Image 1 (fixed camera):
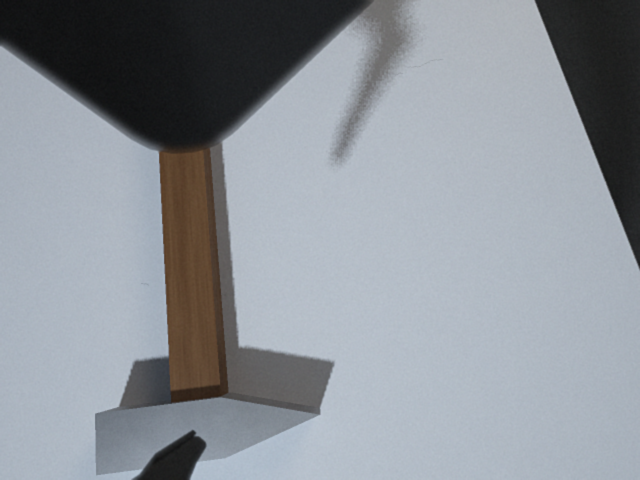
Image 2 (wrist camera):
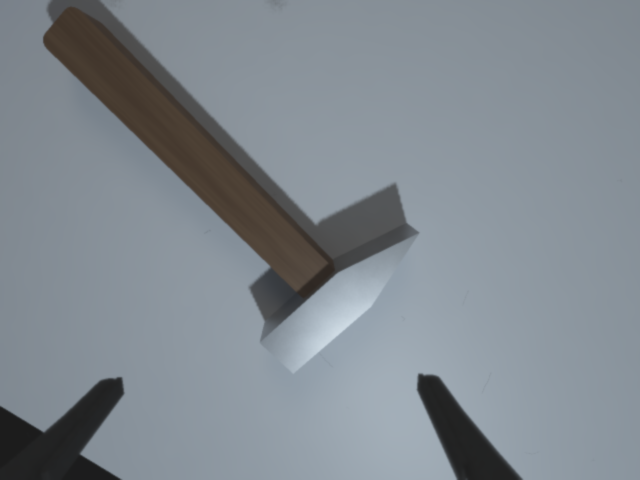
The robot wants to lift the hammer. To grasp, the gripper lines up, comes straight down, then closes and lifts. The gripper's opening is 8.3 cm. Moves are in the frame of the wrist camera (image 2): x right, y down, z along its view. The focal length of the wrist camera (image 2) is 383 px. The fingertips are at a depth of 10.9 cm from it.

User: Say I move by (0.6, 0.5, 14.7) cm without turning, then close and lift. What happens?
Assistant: It swings in the fingers, since they grip too far from its center of mass.
